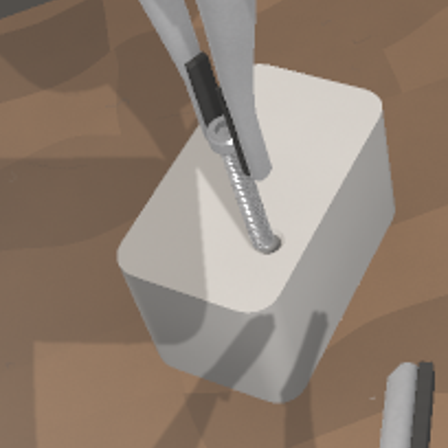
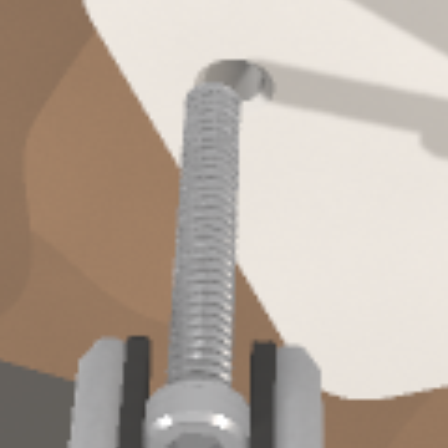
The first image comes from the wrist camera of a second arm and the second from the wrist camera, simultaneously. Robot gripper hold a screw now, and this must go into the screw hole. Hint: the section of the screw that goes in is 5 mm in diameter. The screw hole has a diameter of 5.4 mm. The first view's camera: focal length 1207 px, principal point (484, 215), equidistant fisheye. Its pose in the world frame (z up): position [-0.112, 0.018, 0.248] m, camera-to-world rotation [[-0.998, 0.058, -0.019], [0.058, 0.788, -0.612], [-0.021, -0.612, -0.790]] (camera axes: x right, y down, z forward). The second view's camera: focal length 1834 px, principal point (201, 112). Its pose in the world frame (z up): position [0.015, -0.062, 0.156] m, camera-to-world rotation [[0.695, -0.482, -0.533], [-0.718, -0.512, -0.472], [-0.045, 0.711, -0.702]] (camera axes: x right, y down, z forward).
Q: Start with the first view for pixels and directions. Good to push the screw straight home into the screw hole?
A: No. Swing the screw's rear end 2° to the right, pivoting on its tip. Move the screw 1.1 mm to the right and 2.6 mm further from the camera. Then guide it straight in.
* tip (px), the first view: (262, 240)
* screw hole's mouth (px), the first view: (268, 241)
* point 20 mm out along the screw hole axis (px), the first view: (252, 183)
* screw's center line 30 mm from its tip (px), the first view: (232, 152)
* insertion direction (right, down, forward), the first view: [0.02, 0.61, 0.79]
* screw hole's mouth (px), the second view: (234, 88)
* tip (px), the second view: (213, 101)
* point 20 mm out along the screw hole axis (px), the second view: (226, 259)
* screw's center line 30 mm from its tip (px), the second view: (199, 371)
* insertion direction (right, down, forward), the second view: [0.05, -0.71, 0.70]
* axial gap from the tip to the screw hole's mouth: 3.9 mm
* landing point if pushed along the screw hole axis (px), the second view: (214, 69)
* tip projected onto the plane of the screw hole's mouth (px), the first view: (265, 251)
